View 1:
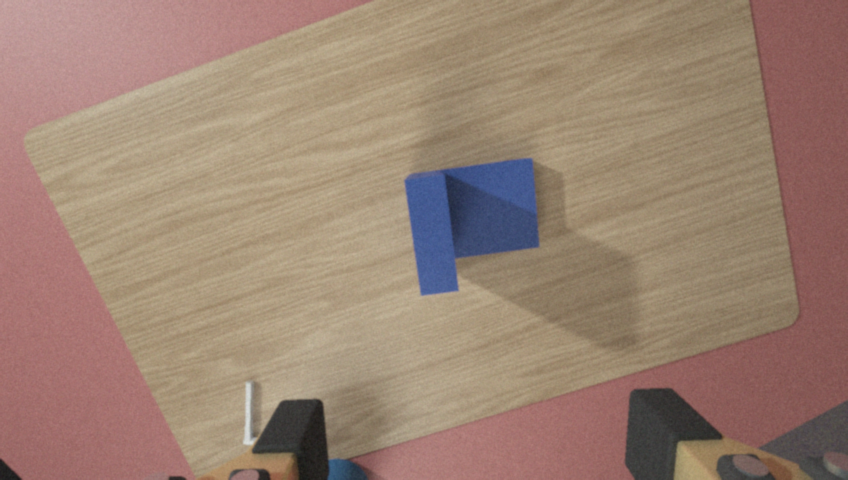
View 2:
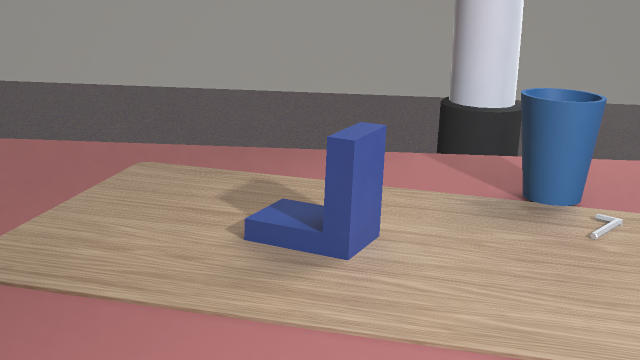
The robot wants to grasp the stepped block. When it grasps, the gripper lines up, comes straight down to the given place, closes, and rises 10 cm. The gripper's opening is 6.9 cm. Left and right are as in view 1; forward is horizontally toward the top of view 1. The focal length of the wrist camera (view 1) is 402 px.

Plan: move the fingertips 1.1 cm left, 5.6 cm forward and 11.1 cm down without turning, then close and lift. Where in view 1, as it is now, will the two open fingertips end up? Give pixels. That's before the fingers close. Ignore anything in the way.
[354, 173] and [499, 168]

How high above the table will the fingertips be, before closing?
5.8 cm

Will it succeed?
Yes

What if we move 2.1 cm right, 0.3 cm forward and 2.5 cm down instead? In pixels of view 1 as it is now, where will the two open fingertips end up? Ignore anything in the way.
[417, 370] and [654, 362]

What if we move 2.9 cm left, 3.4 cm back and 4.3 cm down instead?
[278, 439] and [474, 433]

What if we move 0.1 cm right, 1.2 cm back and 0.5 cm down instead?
[336, 464] and [614, 456]

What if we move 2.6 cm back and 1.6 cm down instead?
[345, 479] and [588, 472]

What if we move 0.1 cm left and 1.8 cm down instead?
[337, 392] and [588, 384]
